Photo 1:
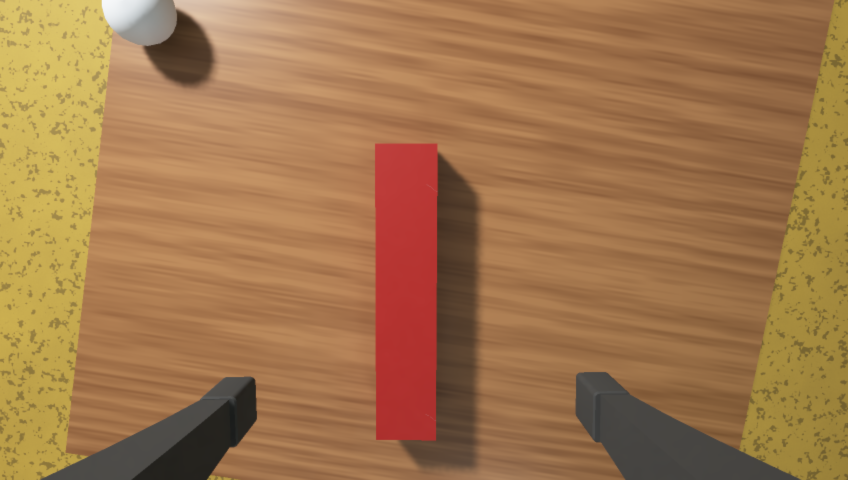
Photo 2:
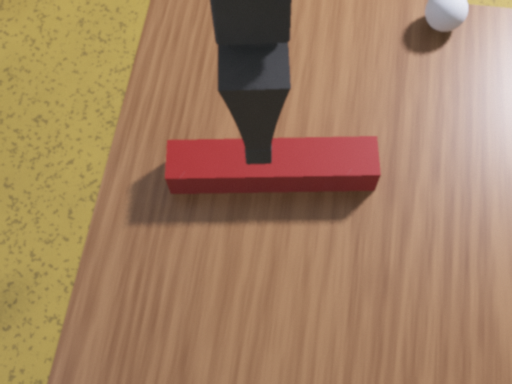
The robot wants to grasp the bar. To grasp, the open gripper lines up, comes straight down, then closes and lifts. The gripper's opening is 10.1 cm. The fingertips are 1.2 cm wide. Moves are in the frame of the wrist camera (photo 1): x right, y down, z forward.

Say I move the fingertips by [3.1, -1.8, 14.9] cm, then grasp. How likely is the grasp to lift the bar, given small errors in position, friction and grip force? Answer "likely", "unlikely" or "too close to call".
unlikely

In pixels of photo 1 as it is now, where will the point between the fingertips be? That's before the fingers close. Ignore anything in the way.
[470, 292]

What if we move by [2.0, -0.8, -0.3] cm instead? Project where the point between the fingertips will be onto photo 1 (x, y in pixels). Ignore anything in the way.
[479, 375]

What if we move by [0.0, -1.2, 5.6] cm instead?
[418, 329]

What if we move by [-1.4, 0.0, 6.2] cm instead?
[386, 353]

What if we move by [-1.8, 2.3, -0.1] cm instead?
[359, 472]

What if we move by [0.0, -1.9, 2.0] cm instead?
[416, 326]

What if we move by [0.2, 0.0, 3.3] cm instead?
[422, 370]
